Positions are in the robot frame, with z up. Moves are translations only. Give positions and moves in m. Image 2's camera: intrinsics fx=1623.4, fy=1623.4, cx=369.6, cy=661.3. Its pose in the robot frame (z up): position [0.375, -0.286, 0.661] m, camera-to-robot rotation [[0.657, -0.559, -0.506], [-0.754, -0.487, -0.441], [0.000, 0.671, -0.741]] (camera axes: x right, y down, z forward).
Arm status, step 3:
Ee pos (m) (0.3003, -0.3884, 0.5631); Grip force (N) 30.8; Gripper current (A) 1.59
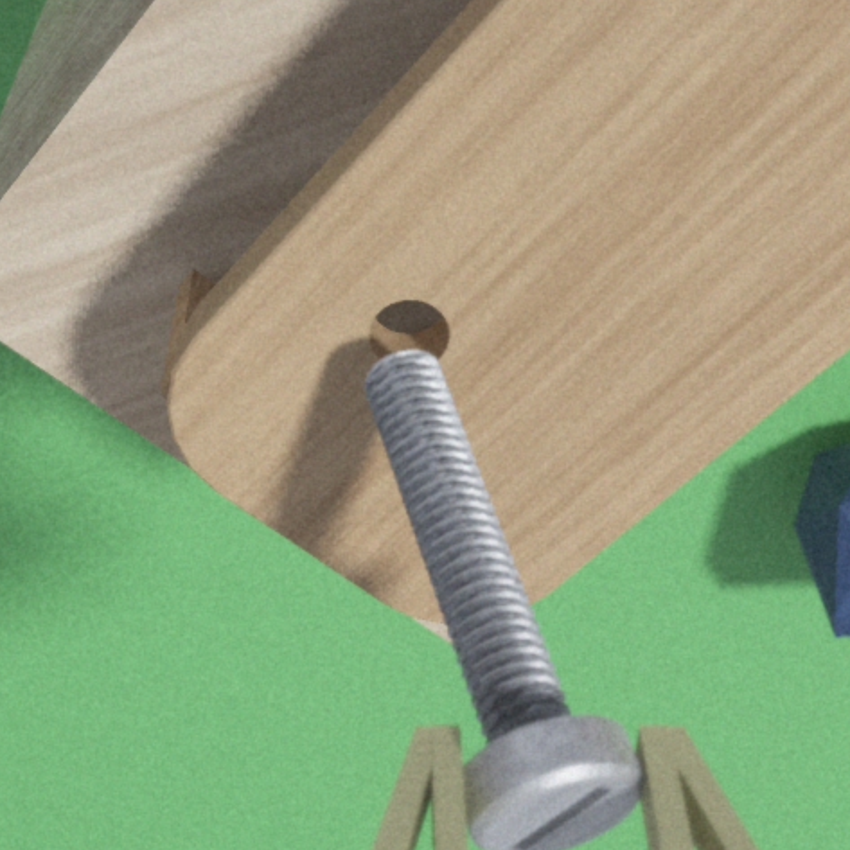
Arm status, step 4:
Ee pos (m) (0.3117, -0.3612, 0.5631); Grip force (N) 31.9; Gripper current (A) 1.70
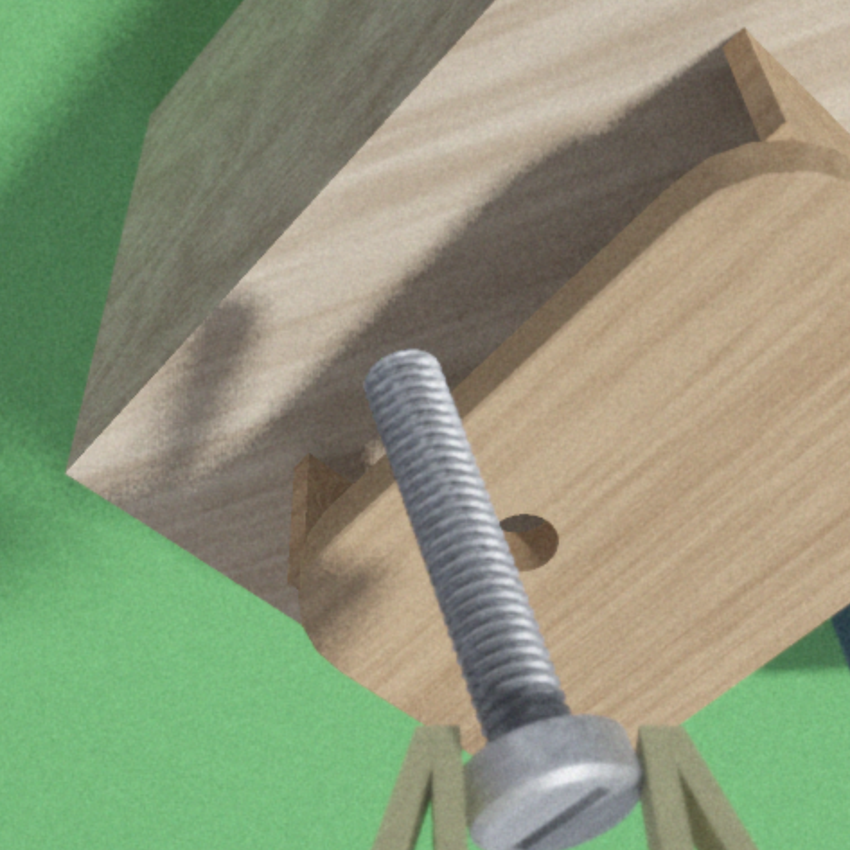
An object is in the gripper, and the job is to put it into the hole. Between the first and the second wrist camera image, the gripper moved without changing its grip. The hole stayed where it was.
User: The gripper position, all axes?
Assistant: (0.3117, -0.3612, 0.5631)
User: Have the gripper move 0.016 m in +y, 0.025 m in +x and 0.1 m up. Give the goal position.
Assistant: (0.3367, -0.3452, 0.6631)
